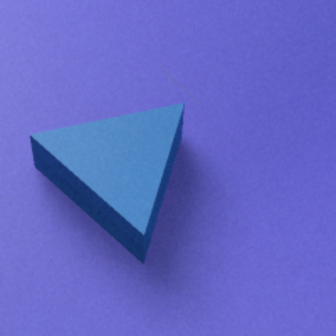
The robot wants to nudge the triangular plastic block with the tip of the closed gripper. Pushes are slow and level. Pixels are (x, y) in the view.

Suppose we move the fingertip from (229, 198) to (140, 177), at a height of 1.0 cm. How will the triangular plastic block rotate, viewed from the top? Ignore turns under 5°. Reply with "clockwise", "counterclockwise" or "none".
none
